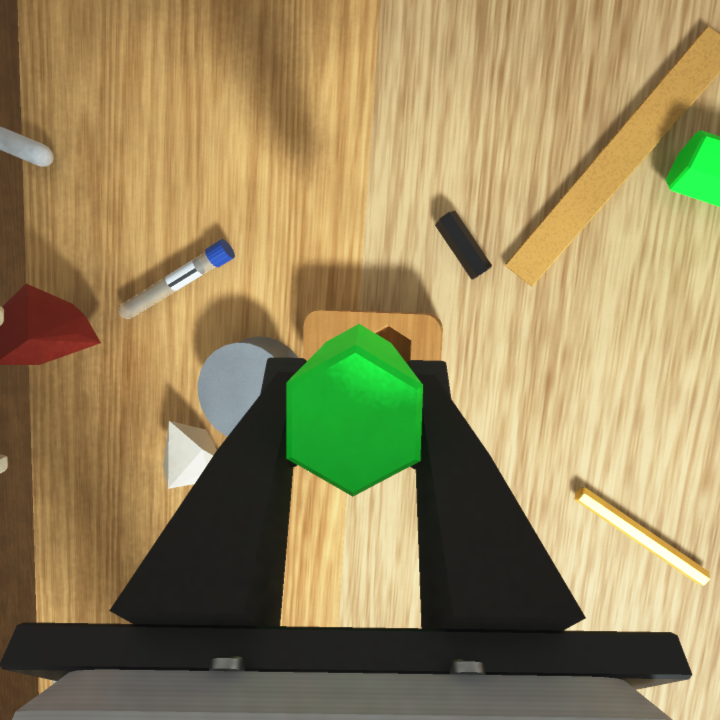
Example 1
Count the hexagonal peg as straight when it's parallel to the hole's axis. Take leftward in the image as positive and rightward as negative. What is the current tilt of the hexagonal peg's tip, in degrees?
12°
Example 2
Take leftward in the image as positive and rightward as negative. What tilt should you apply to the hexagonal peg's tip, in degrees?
-12°
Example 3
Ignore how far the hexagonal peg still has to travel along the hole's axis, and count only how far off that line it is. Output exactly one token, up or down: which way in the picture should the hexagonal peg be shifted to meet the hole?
down
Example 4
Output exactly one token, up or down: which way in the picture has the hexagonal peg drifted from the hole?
up
